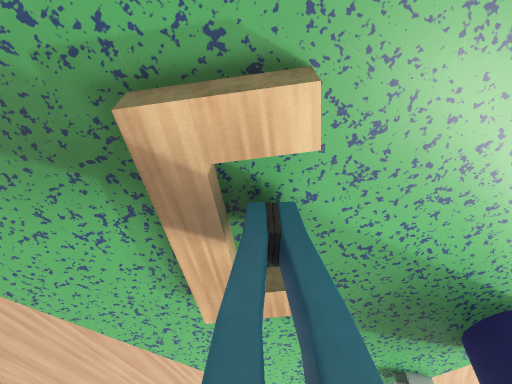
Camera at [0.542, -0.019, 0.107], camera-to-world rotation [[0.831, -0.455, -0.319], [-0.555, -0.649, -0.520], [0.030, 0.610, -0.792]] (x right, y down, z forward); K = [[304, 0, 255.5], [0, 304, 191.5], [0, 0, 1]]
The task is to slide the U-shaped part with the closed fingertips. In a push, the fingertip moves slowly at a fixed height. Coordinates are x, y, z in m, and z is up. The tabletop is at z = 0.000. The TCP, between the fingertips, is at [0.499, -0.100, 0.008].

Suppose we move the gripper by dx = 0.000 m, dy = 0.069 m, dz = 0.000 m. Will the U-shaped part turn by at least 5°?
Yes

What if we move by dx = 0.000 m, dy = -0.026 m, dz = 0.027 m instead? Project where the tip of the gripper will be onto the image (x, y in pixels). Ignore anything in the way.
[308, 301]

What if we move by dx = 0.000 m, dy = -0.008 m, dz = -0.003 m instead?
[279, 226]
